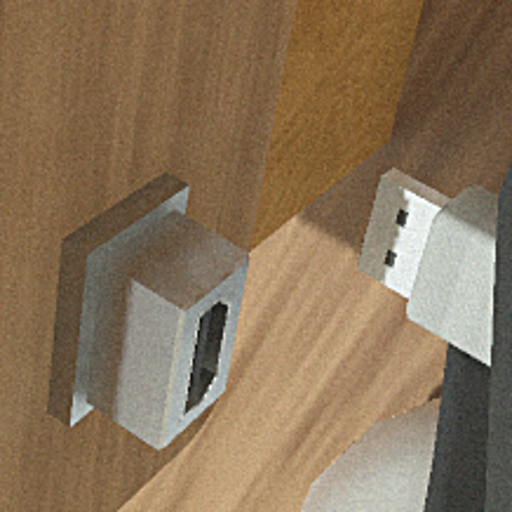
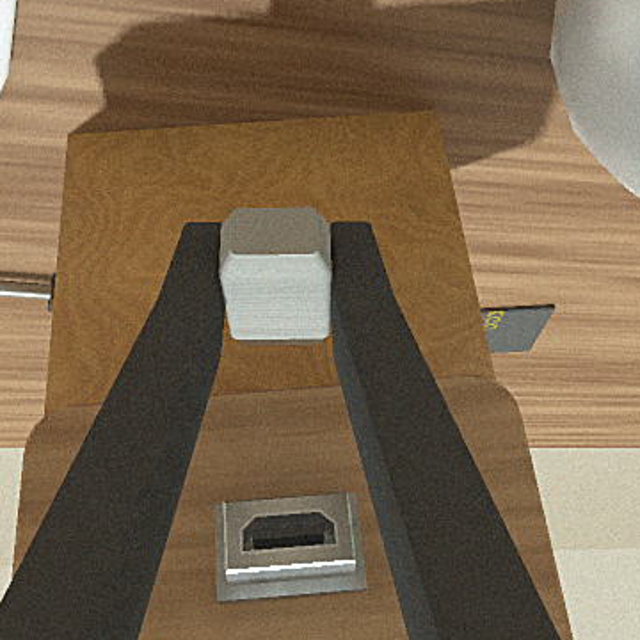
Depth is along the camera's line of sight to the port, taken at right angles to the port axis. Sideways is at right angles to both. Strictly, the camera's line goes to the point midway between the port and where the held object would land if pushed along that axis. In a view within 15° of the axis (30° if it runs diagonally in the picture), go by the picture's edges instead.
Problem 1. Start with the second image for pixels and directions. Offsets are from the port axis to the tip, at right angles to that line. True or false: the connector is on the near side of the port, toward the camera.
False
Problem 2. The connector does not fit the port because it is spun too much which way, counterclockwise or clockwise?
clockwise
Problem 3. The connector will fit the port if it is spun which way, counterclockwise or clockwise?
counterclockwise
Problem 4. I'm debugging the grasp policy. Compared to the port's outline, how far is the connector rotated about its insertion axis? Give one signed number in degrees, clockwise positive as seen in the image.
4°
